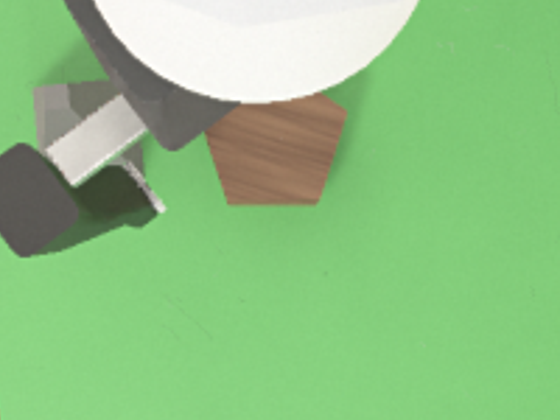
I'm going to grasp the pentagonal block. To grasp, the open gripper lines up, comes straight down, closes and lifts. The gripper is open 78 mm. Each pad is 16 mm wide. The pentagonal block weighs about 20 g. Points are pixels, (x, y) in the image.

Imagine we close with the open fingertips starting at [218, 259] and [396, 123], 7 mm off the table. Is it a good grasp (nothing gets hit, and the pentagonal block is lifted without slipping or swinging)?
No
